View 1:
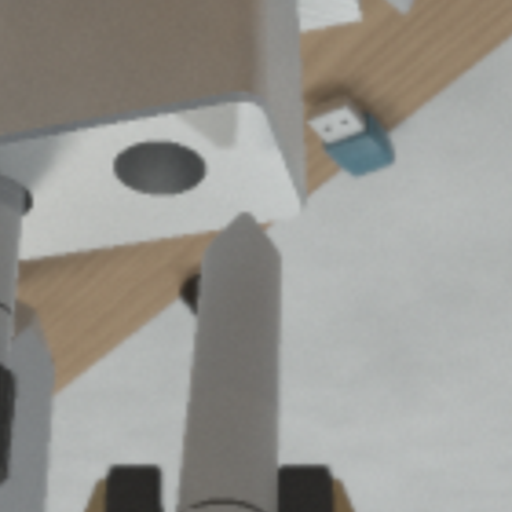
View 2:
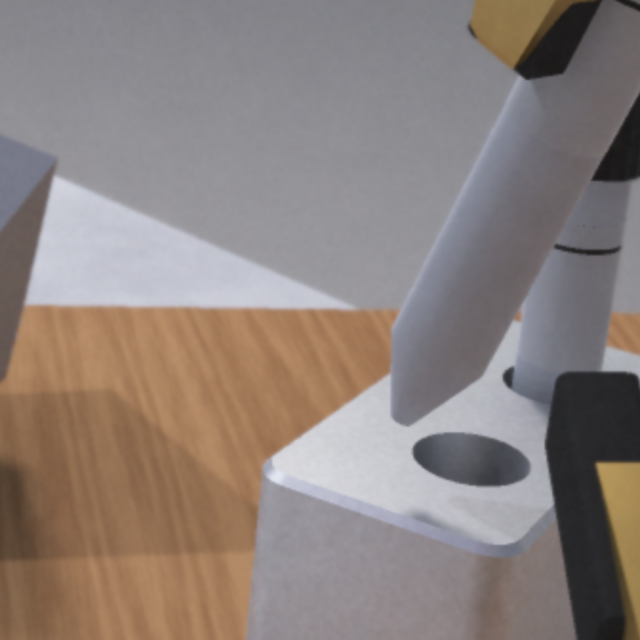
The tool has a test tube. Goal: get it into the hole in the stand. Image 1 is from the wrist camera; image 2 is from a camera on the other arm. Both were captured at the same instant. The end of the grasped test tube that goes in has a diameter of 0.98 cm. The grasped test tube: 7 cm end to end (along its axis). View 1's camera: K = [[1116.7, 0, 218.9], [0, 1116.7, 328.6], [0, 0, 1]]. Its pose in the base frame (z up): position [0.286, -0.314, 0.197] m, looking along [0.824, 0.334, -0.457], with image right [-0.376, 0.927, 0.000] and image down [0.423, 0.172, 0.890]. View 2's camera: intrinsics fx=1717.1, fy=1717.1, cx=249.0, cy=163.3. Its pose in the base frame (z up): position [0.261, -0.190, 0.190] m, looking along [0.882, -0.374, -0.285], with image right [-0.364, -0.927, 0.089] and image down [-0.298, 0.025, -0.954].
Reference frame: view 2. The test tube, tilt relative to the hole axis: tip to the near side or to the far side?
Far side
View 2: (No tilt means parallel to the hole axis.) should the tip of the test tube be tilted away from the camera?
no
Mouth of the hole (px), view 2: (471, 458)
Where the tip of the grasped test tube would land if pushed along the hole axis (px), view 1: (244, 173)
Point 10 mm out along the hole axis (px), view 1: (158, 234)
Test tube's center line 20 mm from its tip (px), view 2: (487, 256)
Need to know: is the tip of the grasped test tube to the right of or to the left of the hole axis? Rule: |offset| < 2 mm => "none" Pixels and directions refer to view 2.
Left
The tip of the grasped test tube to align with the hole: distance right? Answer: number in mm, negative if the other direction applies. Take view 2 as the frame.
7
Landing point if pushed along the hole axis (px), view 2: (393, 483)
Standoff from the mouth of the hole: 7 mm
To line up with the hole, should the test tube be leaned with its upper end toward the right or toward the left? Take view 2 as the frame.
Its upper end should be leaned toward the left.
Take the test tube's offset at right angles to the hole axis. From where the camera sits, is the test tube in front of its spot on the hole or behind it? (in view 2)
in front
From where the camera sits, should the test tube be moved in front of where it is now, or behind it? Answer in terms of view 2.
behind
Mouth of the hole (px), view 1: (160, 169)
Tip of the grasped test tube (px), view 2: (402, 417)
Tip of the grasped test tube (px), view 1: (245, 219)
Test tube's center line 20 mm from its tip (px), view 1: (238, 326)
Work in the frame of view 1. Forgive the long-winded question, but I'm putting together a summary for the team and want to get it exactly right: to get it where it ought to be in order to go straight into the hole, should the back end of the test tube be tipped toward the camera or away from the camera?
Away
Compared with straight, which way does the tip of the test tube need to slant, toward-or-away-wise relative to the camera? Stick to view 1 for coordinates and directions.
Toward the camera
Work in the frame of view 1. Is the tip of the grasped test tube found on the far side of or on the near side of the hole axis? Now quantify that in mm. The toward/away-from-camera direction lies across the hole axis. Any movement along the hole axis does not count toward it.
1 mm to the far side
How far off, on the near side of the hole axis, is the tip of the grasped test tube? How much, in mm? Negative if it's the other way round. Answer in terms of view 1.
-1
